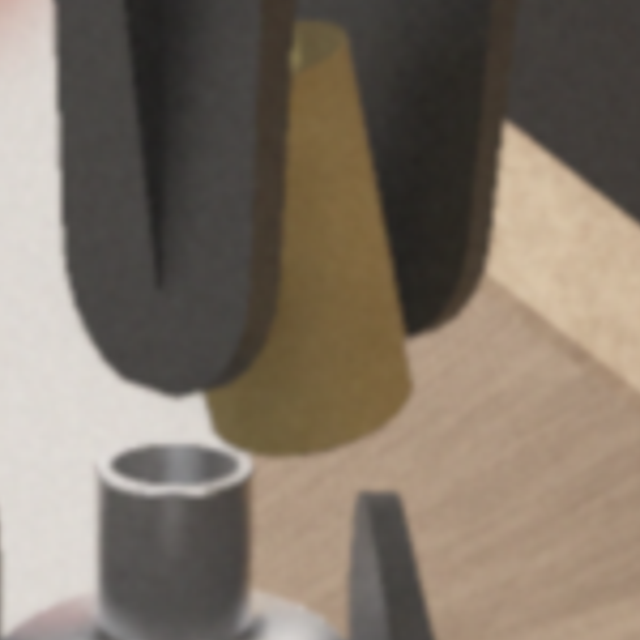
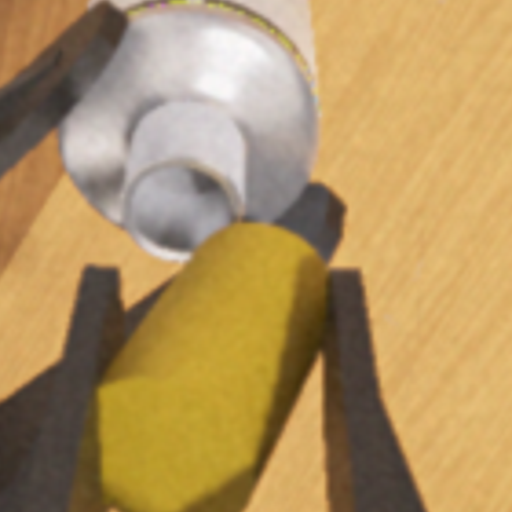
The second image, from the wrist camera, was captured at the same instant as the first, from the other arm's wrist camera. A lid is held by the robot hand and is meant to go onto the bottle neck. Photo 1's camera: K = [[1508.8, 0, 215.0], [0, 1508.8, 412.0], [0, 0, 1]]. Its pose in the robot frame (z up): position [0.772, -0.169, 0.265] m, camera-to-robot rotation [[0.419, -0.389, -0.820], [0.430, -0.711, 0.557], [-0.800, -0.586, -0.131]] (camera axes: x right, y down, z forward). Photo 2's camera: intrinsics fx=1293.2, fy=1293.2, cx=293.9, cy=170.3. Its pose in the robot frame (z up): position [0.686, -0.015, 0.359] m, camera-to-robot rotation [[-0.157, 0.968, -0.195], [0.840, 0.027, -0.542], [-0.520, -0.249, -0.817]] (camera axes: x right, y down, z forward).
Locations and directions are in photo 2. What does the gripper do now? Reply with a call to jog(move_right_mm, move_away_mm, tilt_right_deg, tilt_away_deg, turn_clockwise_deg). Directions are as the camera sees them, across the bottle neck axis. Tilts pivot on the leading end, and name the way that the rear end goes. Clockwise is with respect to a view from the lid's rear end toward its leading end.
jog(-9.2, -6.8, 18, 1, 0)
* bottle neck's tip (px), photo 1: [174, 464]
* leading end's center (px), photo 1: [311, 403]
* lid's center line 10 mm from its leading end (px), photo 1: [286, 297]
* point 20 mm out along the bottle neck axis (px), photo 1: [175, 229]
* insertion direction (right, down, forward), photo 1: [-0.01, 0.95, 0.30]
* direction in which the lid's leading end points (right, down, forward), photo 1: [0.23, 0.85, 0.47]
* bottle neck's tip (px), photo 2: [181, 210]
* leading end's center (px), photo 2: [262, 291]
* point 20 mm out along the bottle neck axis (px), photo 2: [170, 314]
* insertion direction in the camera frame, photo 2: [-0.03, -0.47, 0.88]
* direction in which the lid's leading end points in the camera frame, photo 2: [0.28, -0.42, 0.86]
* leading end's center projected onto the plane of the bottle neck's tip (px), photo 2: [262, 266]
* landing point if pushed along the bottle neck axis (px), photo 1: [309, 461]
